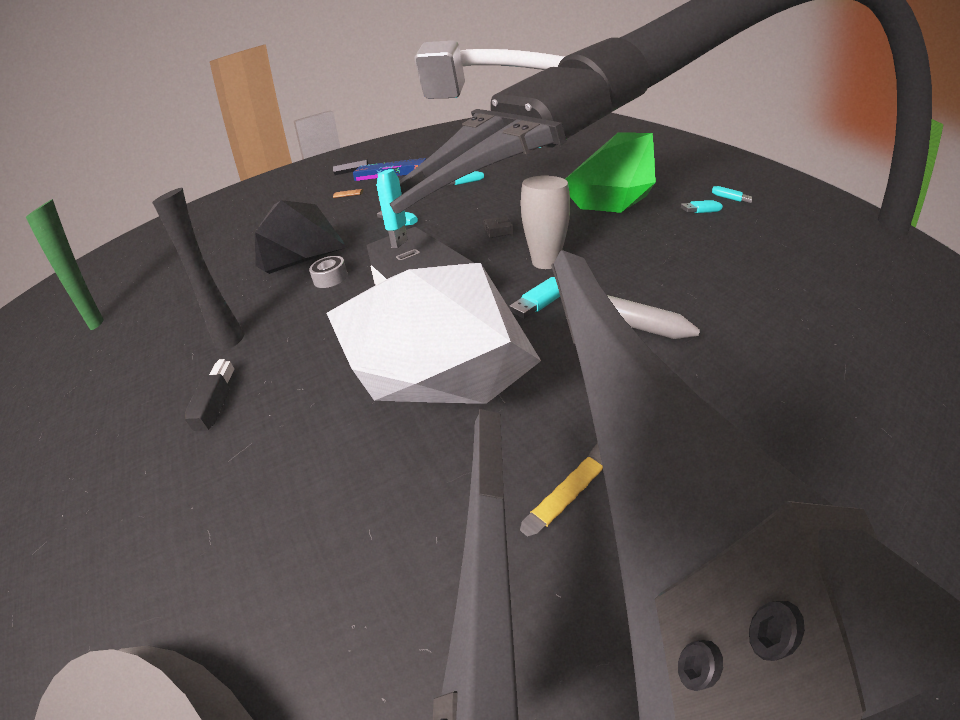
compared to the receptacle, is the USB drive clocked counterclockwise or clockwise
counterclockwise

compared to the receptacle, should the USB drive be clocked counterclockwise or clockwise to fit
clockwise

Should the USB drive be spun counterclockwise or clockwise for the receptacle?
Clockwise

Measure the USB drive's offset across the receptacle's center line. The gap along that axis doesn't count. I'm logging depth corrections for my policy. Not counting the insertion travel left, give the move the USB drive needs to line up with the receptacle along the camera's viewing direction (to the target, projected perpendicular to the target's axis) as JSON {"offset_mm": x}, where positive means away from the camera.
{"offset_mm": 5.2}

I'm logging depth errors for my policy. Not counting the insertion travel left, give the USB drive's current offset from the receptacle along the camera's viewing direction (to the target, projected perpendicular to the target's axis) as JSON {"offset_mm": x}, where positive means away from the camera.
{"offset_mm": -5.2}

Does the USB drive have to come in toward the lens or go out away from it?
out

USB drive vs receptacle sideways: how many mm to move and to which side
3.5 mm, right

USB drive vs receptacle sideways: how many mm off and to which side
3.5 mm, left

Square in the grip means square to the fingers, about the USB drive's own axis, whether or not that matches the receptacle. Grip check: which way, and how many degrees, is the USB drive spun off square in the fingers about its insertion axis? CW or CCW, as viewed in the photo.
CCW 31°

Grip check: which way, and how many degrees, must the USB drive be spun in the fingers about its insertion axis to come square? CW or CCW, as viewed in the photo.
CW 31°
